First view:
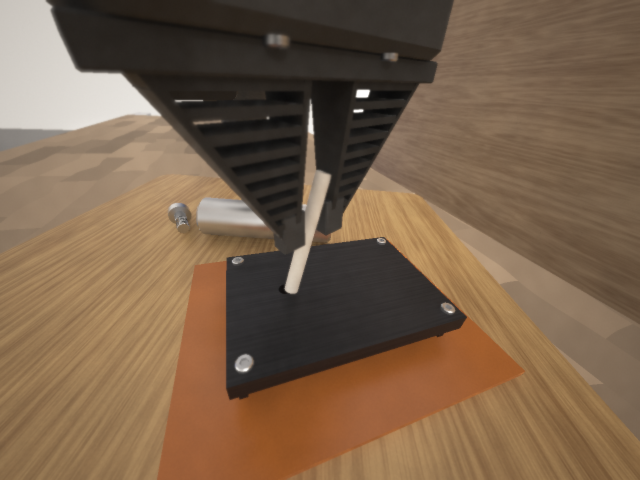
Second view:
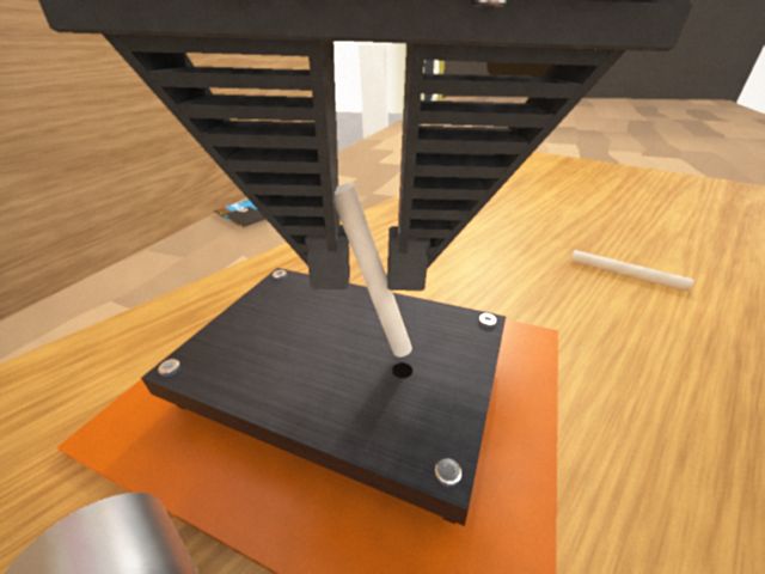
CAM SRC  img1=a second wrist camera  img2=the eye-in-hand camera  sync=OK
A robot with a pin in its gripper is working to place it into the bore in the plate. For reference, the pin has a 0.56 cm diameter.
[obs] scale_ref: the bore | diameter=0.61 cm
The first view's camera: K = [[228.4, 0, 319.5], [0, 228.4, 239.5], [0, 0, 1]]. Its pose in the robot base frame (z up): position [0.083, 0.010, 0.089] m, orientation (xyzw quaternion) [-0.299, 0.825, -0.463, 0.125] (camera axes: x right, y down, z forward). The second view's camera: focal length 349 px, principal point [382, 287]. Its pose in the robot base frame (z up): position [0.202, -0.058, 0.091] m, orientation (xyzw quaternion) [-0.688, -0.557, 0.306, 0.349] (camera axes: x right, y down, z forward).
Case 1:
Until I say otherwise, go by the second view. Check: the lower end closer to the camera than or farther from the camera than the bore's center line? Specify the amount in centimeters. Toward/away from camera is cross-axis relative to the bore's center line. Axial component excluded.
0.46 cm farther

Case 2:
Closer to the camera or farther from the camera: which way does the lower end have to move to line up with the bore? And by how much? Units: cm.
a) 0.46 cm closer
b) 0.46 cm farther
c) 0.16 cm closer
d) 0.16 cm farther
a

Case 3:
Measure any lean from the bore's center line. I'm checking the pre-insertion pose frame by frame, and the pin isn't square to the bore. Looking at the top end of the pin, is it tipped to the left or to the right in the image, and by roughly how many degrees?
To the left, about 15°

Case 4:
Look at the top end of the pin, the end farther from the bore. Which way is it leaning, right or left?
Left
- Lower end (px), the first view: [291, 289]
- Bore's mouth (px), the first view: [285, 289]
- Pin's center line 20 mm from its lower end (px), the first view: [302, 247]
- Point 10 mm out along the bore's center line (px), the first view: [285, 271]
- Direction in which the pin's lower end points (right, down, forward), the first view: [-0.27, 0.89, 0.38]
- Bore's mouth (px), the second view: [402, 370]
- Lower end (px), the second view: [402, 349]
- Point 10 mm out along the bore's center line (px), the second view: [402, 344]
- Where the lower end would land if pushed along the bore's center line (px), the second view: [402, 358]
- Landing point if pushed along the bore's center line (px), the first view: [291, 295]
